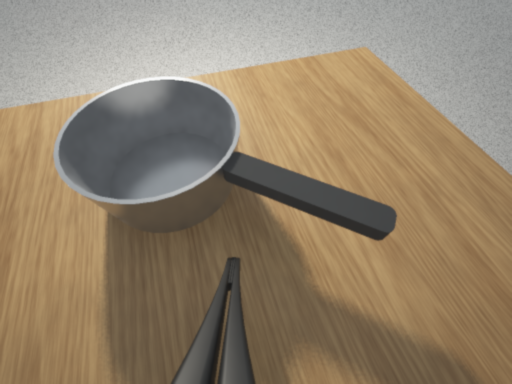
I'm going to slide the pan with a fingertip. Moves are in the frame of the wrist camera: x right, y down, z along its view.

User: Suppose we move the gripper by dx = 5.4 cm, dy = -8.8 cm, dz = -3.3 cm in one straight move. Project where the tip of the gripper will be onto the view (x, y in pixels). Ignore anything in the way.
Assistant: [320, 126]

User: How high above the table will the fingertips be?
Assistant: 11.3 cm

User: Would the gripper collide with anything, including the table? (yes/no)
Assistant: no

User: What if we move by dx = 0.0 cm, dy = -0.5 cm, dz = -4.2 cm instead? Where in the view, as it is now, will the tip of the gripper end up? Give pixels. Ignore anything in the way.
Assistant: [227, 272]

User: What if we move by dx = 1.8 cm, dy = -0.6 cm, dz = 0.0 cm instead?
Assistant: [258, 252]

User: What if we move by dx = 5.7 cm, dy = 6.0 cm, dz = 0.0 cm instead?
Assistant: [313, 343]

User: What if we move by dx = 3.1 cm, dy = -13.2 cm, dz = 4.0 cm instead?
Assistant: [273, 98]

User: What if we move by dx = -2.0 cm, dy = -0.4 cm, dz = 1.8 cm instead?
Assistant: [211, 248]
